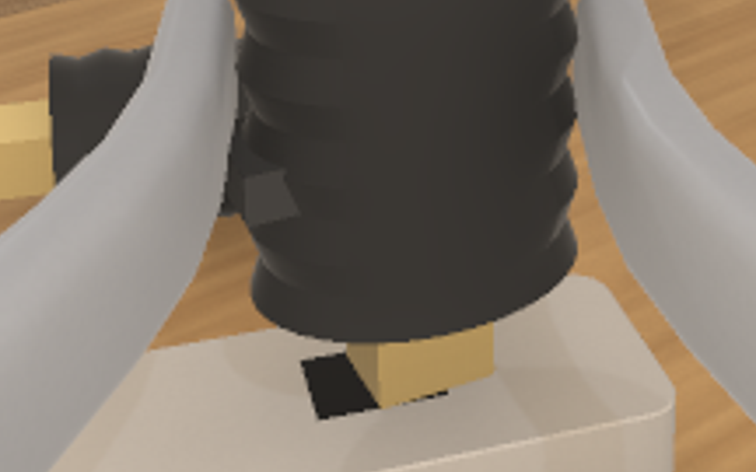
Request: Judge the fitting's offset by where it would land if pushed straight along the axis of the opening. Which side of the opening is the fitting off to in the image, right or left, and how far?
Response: Right, 5 mm
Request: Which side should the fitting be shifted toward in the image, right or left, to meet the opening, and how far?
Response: Left, 5 mm
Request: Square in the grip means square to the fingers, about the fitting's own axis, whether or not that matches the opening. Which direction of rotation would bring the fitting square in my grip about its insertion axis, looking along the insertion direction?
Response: Clockwise
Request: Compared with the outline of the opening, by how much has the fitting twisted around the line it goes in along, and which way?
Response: Anticlockwise, 9°.
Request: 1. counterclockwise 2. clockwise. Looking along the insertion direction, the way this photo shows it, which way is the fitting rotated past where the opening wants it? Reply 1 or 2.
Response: 1
